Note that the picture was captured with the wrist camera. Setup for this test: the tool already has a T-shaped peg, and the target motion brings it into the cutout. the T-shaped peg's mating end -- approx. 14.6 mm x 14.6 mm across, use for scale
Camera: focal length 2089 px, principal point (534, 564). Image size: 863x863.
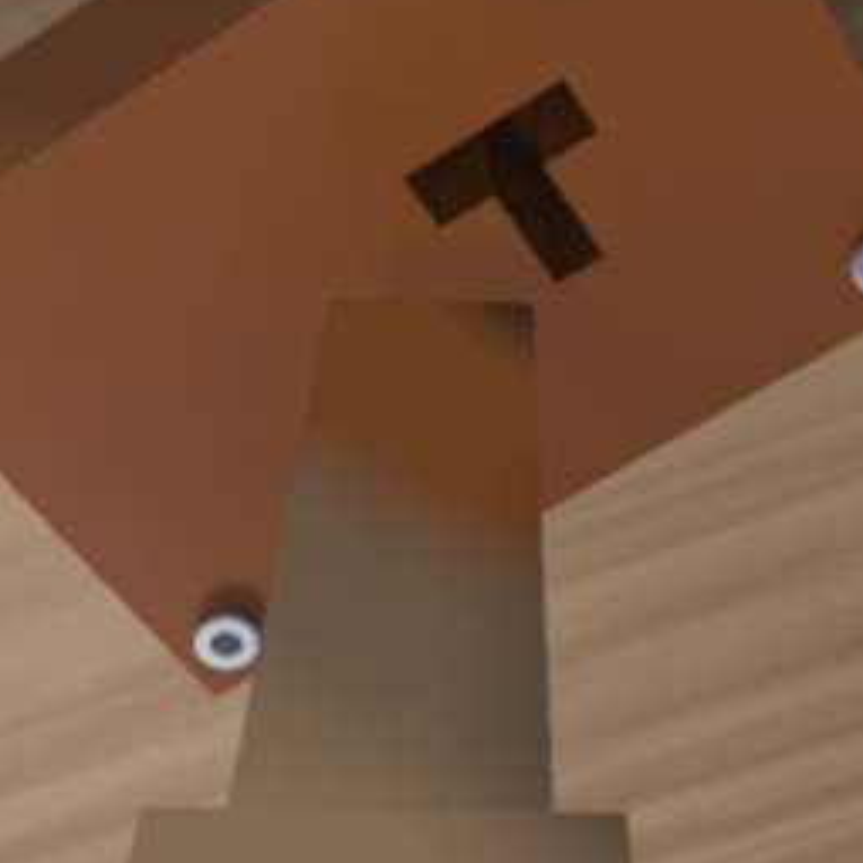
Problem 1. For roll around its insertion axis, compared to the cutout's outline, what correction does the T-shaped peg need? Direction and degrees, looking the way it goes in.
Counterclockwise 34°
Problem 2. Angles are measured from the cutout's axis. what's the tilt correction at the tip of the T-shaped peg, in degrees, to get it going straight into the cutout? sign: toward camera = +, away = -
+8°
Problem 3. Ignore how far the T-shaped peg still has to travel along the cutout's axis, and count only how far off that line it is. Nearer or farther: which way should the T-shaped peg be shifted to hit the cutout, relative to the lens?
Nearer
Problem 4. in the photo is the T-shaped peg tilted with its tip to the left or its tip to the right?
right
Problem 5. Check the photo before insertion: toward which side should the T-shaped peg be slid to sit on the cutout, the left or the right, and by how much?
The right, 10 mm
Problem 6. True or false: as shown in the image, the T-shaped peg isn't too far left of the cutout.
False
